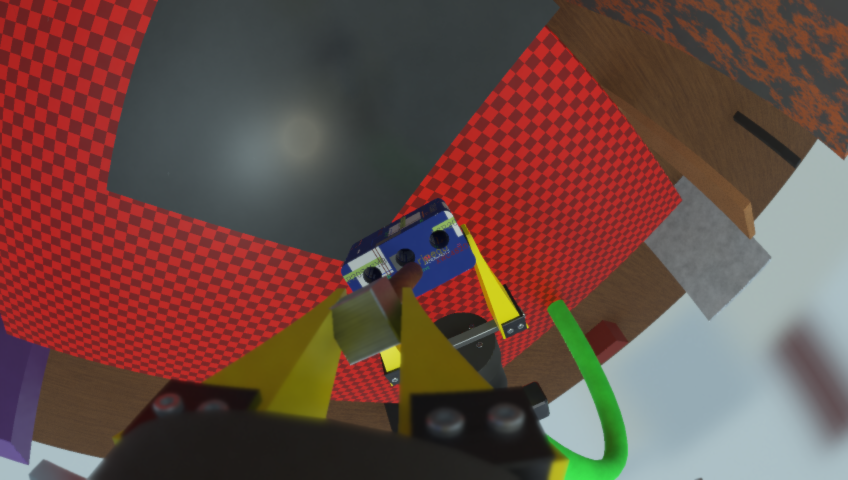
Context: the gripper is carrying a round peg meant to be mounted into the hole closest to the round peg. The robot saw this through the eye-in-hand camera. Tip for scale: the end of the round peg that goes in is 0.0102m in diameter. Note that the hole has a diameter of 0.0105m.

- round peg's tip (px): (412, 272)
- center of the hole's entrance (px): (405, 257)
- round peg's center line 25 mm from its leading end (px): (402, 283)
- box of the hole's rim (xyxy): [395, 248, 415, 267]
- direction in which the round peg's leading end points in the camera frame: [0.14, -0.10, 0.99]
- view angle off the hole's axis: 18 deg
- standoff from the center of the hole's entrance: 16.5 mm
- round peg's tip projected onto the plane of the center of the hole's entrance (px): (411, 261)
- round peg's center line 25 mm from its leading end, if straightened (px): (413, 292)
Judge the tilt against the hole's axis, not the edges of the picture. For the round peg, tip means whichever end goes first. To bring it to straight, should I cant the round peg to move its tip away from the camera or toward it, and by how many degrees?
Tip toward the camera, 9°
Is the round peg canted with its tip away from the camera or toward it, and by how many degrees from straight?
Tip away from the camera, 9°
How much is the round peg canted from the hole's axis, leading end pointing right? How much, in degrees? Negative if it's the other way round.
11
